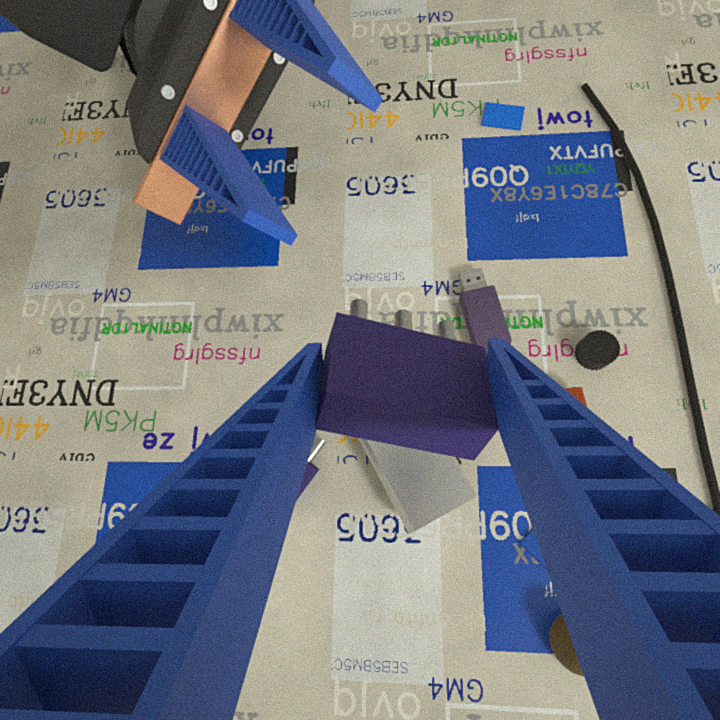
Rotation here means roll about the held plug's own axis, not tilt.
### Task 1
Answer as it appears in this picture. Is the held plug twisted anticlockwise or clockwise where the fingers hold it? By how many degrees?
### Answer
clockwise, 19°

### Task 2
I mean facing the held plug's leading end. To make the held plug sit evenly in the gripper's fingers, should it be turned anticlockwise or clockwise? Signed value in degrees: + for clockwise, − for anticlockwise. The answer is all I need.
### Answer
19

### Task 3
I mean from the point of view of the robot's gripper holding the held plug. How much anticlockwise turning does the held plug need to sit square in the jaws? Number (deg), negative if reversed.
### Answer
19

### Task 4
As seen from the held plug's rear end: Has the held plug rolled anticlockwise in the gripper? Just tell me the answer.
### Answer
no
